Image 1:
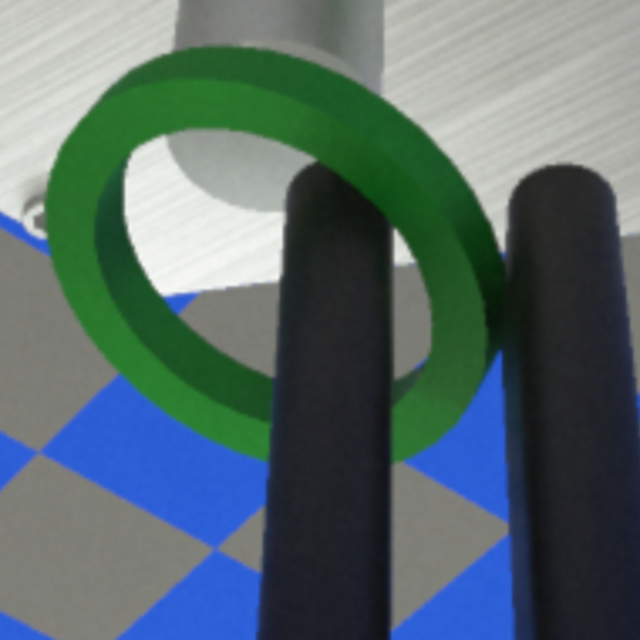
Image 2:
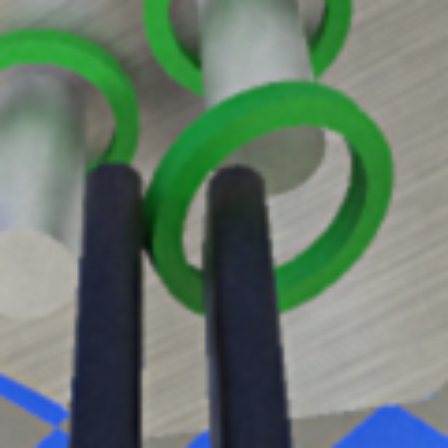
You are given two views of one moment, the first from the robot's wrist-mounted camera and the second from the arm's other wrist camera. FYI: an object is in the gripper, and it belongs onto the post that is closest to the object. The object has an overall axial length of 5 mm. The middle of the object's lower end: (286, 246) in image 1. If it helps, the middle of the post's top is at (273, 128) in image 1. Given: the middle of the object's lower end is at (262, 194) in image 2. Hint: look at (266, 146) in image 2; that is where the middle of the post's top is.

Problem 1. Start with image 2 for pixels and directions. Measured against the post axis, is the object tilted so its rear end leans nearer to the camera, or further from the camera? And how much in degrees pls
5 deg further
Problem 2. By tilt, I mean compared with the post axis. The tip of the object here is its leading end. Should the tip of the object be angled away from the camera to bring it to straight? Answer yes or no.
yes
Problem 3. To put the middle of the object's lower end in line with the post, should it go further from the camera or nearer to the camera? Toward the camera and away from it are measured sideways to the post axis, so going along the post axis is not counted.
further
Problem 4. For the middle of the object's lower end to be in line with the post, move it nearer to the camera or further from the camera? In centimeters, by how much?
0.09 cm further
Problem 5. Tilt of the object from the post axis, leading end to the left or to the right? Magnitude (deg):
21 deg left
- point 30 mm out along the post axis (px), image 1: (253, 408)
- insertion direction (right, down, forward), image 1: [0.00, -0.61, 0.79]
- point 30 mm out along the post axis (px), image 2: (283, 281)
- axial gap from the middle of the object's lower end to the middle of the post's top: 1.28 cm
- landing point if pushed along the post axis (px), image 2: (255, 142)
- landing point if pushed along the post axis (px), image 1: (293, 136)
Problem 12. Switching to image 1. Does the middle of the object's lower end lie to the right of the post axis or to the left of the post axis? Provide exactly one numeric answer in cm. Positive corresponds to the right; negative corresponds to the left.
0.15
